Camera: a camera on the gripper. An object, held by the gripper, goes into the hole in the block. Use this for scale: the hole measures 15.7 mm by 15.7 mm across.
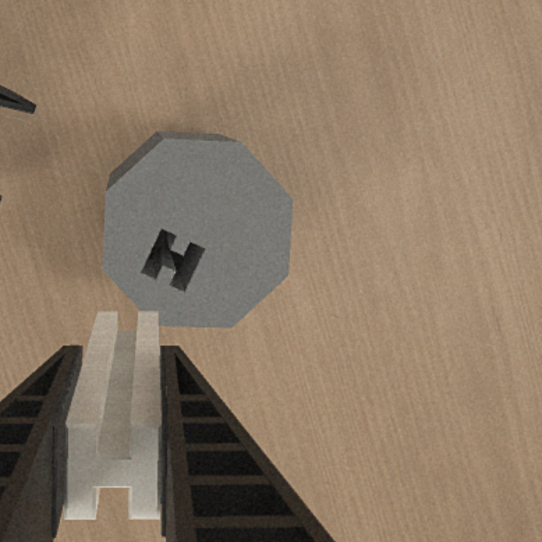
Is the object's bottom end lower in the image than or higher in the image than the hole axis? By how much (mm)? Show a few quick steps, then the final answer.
Leading end at [127, 340], hole at [173, 260]
Gap along the axis ≈ 46.3 mm
Pushed straight in, it lands at [127, 290]
Its miss has a component of 29.2 px toward the bottom of the picture
Scale that way ≈ 3.07 px/mm
Offset = 29.2 / 3.07 = 9.5 mm
Answer: 9.5 mm lower

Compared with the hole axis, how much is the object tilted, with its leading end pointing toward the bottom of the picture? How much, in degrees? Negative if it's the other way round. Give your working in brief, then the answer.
Leading end at [127, 340]
50 mm back along its center line: [117, 426]
If it were straight, that would be at [127, 435]
The difference has a component of 8.7 px toward the top of the picture
At about 5.38 px/mm, that's 8.7 / 5.38 = 1.6 mm
Its rear end leans asin(1.6 / 50) = 2° that way, so its leading end points toward the bottom of the picture
Answer: 2

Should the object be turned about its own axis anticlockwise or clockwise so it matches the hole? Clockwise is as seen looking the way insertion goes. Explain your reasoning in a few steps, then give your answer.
Across its leading end, its midline runs from [99, 340] to [155, 340]
Matched to the hole, that would run from [102, 328] to [152, 352]
So it's rolled about 24° anticlockwise
Answer: clockwise

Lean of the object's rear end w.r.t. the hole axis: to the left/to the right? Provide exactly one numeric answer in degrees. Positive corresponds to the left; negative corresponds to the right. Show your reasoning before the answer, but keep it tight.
Leading end at [127, 340]
50 mm back along its center line: [117, 426]
If it were straight, that would be at [127, 435]
The difference has a component of 9.8 px to the left
At about 5.5 px/mm, that's 9.8 / 5.5 = 1.8 mm
Its rear end leans asin(1.8 / 50) = 2° that way, so its leading end points to the right
Answer: 2

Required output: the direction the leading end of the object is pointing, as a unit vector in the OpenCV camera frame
[-0.04, 0.00, 1.00]
